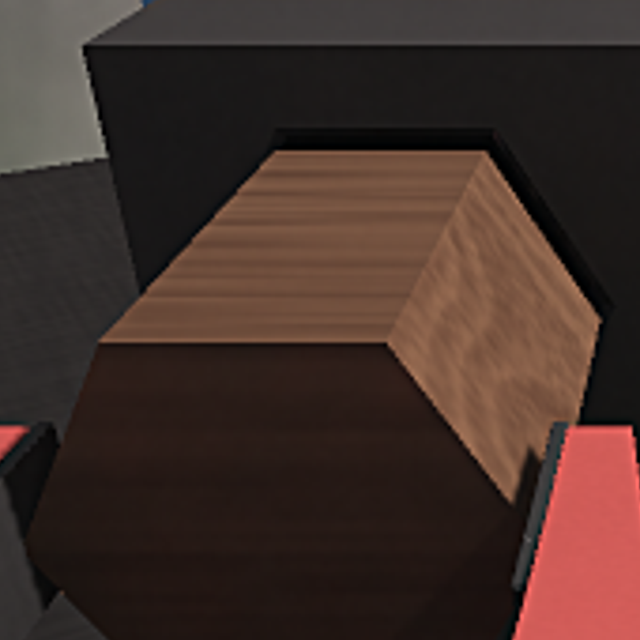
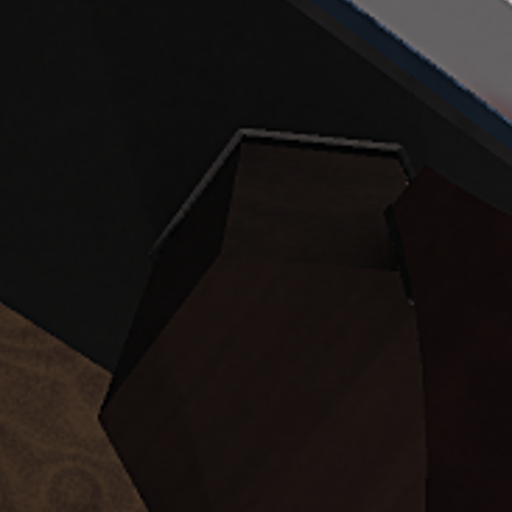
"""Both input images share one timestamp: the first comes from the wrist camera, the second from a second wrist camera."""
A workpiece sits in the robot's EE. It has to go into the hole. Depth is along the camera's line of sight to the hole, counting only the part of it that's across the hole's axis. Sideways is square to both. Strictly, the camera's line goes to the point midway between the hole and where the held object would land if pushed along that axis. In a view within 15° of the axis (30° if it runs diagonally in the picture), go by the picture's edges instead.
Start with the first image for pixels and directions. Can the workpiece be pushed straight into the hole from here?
Yes. It's lined up and straight, so guide it straight in.
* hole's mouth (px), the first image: [408, 307]
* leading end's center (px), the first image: [403, 319]
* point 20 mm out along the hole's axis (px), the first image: [361, 399]
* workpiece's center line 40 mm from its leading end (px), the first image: [288, 543]
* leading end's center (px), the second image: [305, 278]
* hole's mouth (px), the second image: [305, 270]
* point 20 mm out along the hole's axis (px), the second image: [307, 331]
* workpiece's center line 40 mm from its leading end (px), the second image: [310, 432]
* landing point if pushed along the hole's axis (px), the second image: [305, 270]
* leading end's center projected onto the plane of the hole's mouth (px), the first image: [409, 307]
